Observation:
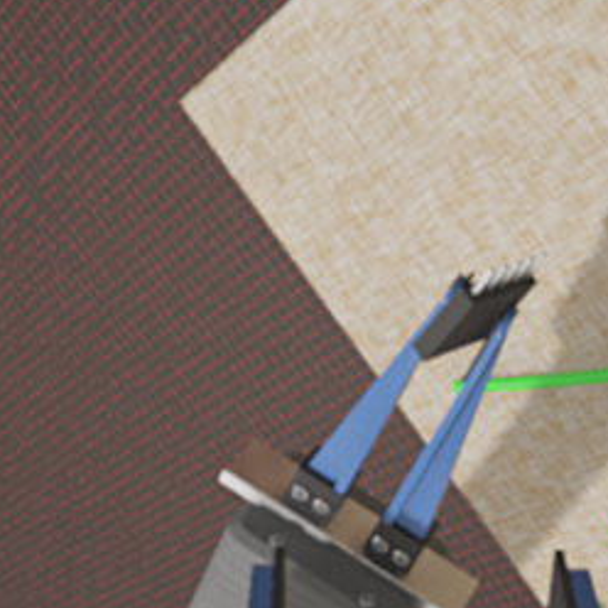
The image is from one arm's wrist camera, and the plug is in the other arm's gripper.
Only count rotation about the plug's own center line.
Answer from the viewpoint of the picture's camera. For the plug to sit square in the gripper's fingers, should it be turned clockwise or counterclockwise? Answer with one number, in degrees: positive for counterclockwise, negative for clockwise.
24
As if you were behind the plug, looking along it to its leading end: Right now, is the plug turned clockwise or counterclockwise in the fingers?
Counterclockwise
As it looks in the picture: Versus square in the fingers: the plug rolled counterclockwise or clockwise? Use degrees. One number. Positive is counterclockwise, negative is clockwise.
-24
